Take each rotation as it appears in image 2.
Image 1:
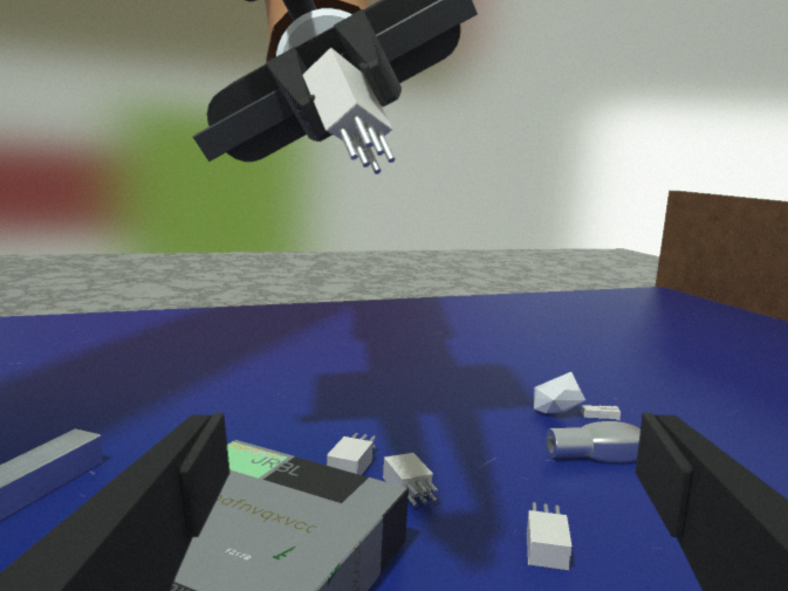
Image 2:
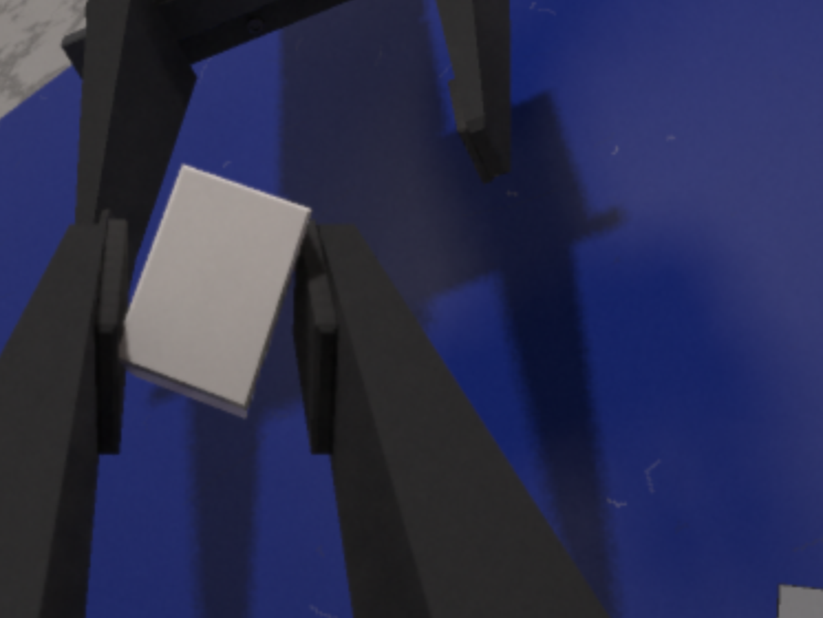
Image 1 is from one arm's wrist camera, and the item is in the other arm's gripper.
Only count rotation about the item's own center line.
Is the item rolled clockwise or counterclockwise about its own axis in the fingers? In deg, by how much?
20 deg clockwise
